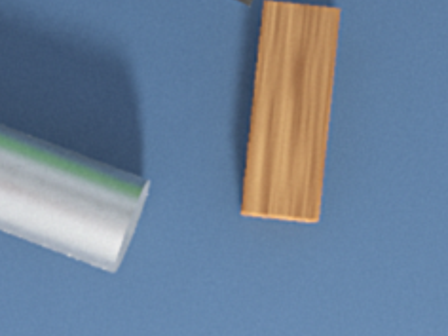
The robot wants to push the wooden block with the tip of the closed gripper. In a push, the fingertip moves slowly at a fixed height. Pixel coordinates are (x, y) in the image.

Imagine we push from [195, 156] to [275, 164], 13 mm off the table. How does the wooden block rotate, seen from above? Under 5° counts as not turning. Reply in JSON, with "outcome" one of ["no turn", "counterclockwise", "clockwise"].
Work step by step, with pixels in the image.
In the image, it goes mostly right.
The center of mass is at [289, 113].
The push's line passes below the center of mass.
Pushing right, below the center of mass, turns it counterclockwise.
Answer: {"outcome": "counterclockwise"}
